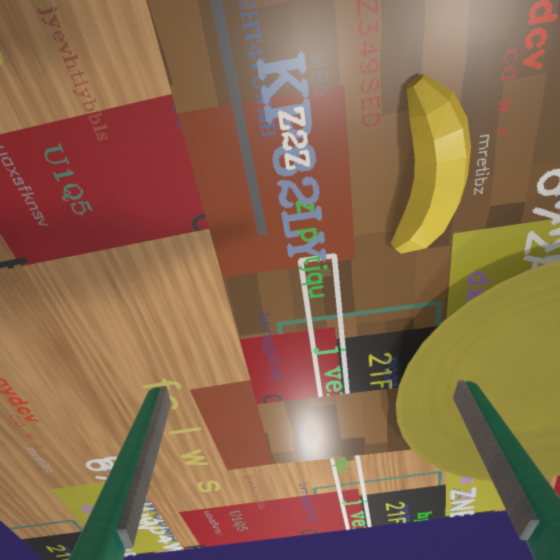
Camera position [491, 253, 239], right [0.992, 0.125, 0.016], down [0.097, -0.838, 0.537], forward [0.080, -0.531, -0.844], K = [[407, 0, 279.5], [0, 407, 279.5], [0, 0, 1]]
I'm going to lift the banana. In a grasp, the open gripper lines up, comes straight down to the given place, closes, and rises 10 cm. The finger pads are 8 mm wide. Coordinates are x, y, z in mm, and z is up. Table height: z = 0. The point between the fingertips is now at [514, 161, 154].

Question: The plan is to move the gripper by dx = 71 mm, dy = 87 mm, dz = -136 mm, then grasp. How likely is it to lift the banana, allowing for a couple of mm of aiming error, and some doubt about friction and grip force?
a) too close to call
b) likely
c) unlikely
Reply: c

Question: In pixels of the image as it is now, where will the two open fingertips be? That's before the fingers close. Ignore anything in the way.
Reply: [375, 64] and [552, 61]
